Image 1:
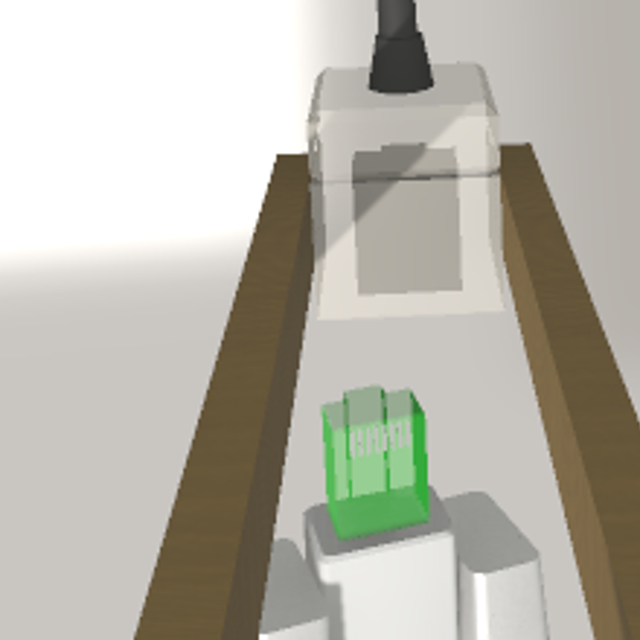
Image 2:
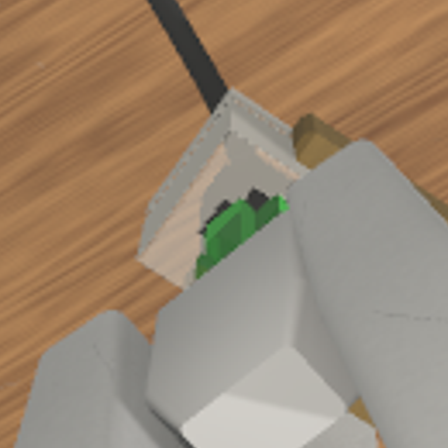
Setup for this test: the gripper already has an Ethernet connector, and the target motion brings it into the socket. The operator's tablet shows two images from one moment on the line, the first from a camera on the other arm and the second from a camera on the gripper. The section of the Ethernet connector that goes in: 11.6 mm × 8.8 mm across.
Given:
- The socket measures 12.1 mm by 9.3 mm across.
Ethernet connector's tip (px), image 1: x=372, y=408
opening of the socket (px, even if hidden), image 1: x=409, y=279
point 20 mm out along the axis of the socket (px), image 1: x=416, y=434
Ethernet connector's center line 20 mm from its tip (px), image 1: x=379, y=553
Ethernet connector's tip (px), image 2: x=256, y=247
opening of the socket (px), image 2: x=249, y=240
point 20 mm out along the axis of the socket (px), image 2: x=251, y=305
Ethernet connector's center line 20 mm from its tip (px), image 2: x=259, y=323
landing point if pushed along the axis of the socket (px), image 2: x=254, y=195
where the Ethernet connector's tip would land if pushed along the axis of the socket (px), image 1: x=366, y=272
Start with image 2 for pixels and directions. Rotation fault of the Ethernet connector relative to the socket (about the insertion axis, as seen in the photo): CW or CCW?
CW
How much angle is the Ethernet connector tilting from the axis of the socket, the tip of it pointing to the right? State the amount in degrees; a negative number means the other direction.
0.0
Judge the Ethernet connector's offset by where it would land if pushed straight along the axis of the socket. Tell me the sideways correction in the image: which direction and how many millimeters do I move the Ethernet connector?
Left, 0.8 mm
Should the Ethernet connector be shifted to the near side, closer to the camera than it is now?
No
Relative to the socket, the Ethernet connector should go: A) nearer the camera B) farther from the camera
B
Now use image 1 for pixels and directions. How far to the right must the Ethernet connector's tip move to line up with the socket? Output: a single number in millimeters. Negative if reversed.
5.2
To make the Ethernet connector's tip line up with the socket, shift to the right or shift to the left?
right
